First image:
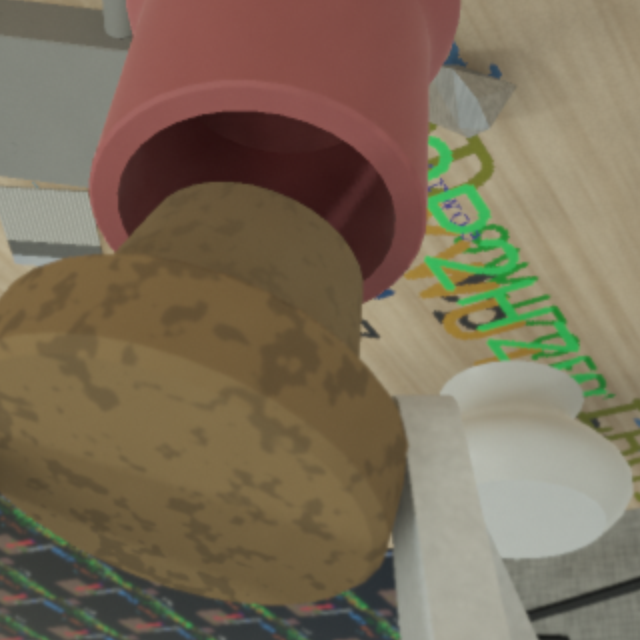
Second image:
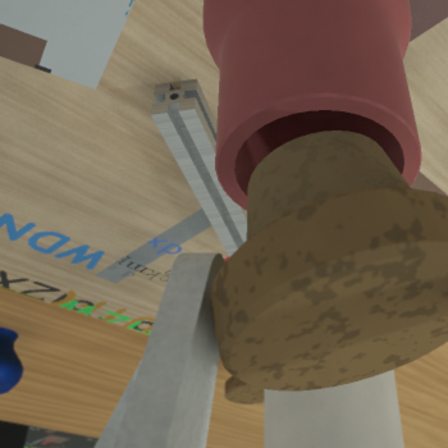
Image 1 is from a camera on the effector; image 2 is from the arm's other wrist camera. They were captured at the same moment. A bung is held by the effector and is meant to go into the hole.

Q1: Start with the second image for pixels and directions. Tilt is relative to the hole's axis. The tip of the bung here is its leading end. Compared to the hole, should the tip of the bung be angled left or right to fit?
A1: Right.
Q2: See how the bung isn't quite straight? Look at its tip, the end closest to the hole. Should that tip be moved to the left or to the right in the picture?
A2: Right
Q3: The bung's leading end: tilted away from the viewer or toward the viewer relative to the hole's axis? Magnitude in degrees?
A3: Toward, 1°
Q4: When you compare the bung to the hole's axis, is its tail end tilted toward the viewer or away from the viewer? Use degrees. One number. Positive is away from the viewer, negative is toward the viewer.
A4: 1
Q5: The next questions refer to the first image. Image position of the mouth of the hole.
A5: (254, 220)
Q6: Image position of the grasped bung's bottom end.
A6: (252, 269)
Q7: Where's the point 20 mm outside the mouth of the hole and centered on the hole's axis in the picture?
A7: (225, 395)
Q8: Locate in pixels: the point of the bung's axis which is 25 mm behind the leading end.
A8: (157, 492)
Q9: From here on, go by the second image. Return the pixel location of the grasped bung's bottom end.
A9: (319, 181)
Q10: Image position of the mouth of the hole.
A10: (321, 170)
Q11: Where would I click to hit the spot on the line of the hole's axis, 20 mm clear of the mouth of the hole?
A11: (330, 281)
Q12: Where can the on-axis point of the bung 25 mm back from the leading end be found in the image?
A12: (366, 328)
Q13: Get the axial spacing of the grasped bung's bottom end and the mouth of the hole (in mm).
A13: 4 mm
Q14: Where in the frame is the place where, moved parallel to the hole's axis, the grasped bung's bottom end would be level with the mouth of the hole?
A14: (317, 161)
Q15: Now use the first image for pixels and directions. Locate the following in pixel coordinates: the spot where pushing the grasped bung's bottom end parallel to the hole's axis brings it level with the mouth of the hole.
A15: (257, 238)
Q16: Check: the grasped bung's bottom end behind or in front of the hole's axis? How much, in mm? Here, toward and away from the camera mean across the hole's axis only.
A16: Behind, 2 mm
